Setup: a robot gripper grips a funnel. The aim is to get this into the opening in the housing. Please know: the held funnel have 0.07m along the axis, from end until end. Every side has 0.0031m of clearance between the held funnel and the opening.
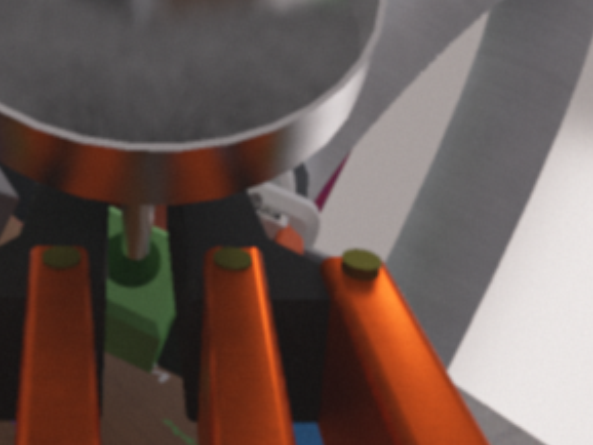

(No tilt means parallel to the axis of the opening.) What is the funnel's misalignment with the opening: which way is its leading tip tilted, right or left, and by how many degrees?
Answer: Right, 4 degrees
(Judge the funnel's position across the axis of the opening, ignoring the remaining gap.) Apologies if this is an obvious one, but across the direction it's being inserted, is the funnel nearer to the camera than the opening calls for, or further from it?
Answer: nearer
